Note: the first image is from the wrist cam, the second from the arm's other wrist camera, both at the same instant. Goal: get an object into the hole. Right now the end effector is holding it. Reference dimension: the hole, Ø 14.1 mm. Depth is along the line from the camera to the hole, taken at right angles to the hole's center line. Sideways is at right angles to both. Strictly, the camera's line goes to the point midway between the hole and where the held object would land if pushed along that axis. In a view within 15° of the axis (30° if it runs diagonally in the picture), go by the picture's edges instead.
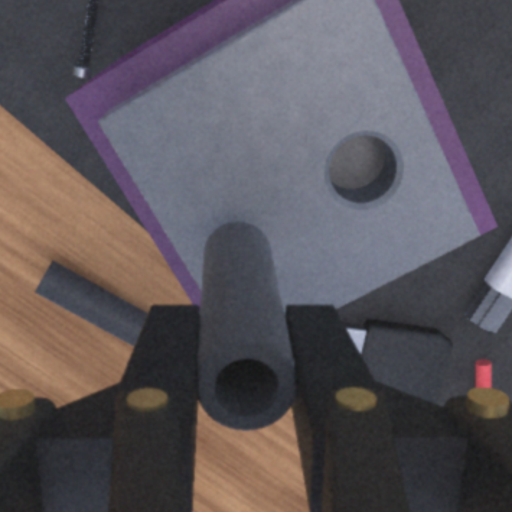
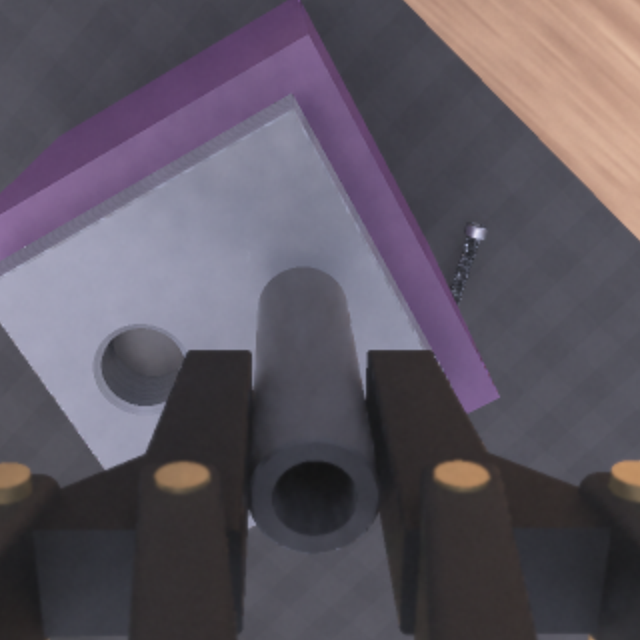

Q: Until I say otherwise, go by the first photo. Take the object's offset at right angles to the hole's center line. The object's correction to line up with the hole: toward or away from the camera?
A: Toward
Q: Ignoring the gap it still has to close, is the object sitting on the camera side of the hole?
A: No
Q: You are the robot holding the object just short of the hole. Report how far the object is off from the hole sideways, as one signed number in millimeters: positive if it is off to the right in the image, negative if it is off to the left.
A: -29.6 mm
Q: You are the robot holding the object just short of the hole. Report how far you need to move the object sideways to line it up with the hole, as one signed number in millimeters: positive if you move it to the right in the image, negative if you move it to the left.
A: +29.6 mm
